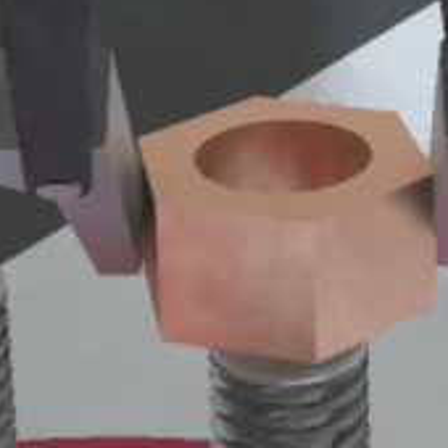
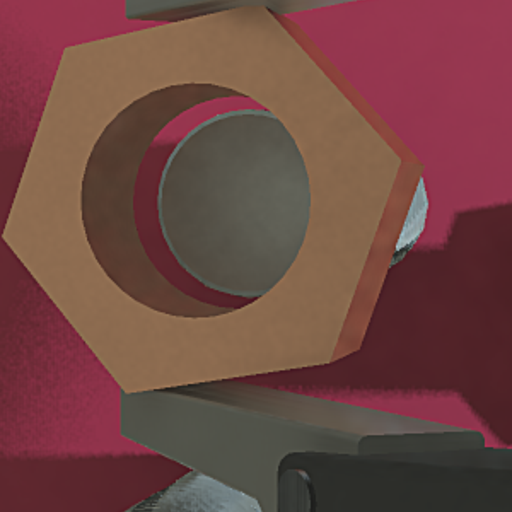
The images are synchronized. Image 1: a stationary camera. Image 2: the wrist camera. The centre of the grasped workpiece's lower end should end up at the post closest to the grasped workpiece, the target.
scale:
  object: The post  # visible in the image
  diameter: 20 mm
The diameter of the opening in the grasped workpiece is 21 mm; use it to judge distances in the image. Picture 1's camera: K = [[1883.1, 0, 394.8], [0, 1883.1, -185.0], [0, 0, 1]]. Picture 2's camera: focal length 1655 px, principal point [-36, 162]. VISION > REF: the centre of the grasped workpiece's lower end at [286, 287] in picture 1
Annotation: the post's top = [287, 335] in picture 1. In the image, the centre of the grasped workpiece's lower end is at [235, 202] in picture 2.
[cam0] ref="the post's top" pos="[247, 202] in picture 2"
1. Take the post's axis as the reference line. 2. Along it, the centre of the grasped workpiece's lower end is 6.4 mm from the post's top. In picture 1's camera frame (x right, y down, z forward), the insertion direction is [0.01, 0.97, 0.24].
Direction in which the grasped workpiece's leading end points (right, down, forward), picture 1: [0.01, 0.97, 0.24]
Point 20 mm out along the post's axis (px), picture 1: [283, 181]
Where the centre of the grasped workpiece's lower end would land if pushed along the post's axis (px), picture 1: [287, 336]

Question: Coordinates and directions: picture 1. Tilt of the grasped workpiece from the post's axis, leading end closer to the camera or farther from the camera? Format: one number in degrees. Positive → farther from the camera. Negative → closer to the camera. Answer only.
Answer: 0

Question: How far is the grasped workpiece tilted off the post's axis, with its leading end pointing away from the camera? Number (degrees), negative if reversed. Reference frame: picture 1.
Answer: 0
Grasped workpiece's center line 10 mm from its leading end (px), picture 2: [211, 201]
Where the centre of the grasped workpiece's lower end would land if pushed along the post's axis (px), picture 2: [249, 202]
